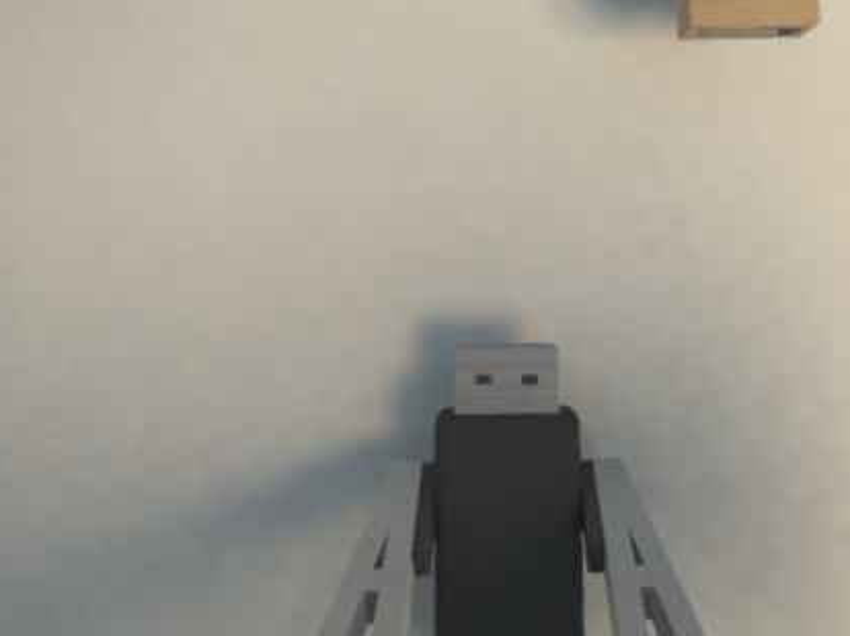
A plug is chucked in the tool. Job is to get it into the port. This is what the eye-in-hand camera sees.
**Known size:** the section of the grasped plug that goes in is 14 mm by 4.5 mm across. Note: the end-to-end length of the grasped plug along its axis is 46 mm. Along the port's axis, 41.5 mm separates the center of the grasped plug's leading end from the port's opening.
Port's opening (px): (746, 32)
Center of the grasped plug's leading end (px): (506, 345)
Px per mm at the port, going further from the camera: 2.2
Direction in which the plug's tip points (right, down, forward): [-0.01, -0.99, 0.12]
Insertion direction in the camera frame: [-0.01, -0.99, 0.12]
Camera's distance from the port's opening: 11.6 cm
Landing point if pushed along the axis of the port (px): (501, 50)
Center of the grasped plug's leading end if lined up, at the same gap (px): (762, 349)
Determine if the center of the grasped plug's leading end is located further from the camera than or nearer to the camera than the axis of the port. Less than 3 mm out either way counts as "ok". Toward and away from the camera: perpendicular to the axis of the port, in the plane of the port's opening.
Further
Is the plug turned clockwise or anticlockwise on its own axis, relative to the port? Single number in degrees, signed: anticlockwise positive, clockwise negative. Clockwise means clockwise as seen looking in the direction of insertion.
-1
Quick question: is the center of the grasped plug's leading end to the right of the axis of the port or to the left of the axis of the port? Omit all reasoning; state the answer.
Left
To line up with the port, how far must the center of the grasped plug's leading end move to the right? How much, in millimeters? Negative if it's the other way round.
+34
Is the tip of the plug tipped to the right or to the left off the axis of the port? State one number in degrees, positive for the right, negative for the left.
0
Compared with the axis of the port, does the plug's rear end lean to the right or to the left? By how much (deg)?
0 degrees
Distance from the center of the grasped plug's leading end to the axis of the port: 34 mm
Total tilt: 0 degrees
